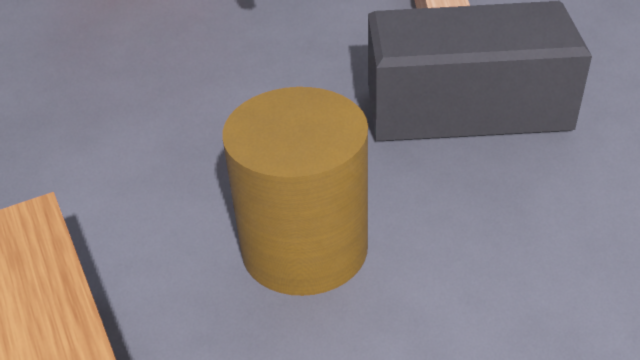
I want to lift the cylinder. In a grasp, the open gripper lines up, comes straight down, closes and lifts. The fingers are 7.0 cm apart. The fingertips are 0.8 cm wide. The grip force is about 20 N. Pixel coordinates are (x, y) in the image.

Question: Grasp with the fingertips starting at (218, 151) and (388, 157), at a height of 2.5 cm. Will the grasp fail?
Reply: Yes.
